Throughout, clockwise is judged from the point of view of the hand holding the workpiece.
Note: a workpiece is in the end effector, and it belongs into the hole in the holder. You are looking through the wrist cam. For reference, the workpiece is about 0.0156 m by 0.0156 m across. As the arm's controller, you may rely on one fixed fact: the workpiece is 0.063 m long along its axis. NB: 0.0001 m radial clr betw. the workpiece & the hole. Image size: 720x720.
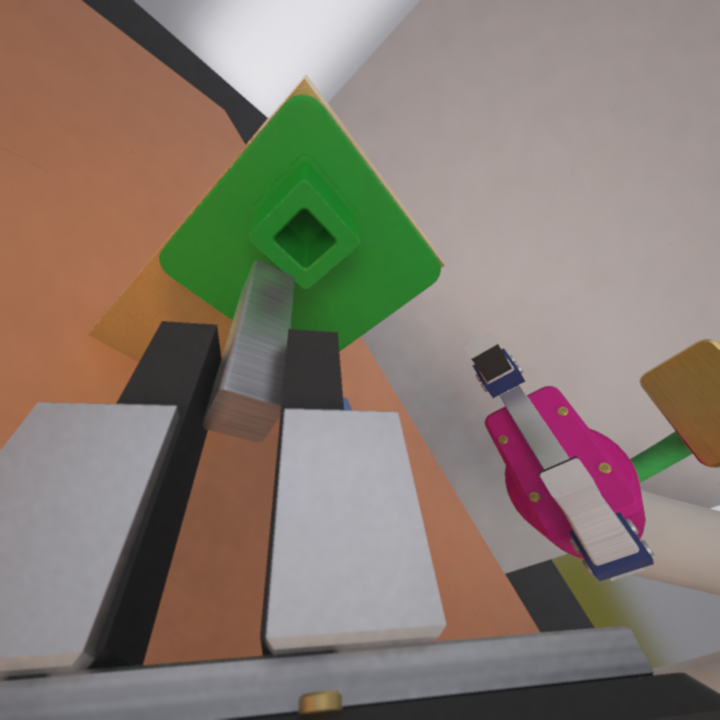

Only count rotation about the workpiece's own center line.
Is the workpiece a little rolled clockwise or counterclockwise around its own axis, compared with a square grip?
clockwise
